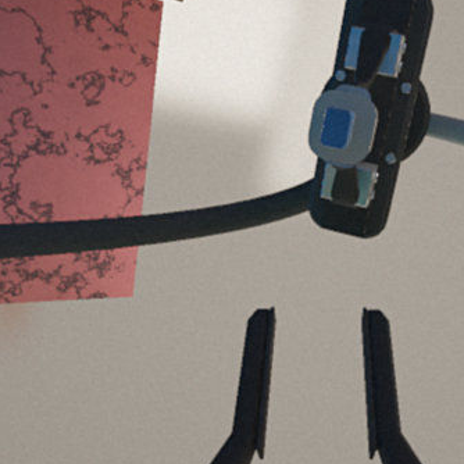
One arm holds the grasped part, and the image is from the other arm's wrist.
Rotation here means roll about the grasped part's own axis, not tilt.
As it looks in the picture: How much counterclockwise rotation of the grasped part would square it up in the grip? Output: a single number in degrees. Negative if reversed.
0
